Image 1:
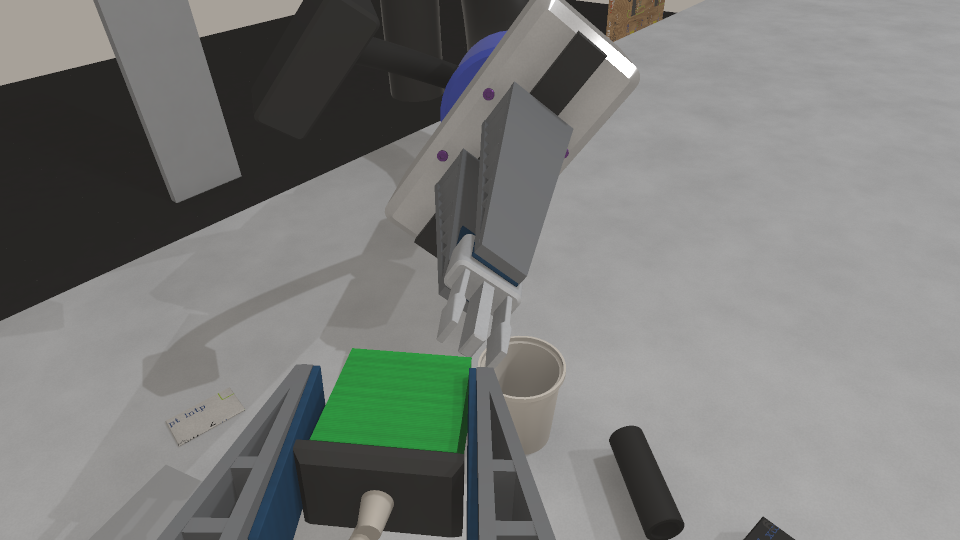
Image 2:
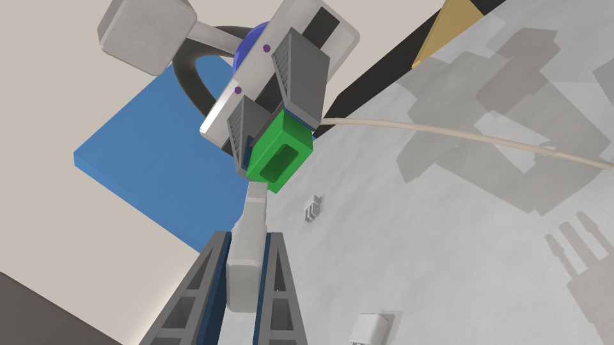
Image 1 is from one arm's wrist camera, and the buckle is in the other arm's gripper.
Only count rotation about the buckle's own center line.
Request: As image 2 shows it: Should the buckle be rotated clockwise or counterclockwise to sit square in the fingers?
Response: counterclockwise
